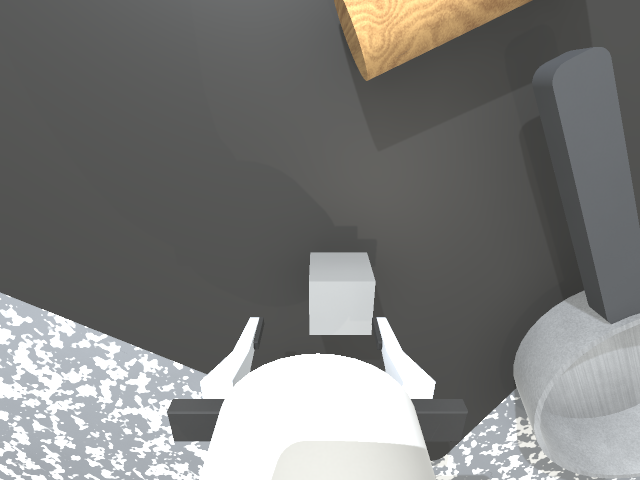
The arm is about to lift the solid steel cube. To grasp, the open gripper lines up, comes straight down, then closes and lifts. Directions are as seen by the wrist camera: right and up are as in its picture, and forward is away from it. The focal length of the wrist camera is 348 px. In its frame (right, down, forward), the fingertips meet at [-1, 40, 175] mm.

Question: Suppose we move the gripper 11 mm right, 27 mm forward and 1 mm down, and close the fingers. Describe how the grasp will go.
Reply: It's held firmly, and lifts cleanly.

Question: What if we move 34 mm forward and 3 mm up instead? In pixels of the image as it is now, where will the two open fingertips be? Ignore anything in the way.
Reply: [273, 302] and [363, 302]

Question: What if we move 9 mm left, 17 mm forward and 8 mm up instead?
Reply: [252, 298] and [350, 298]

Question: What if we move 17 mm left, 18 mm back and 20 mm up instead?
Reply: [220, 285] and [340, 285]
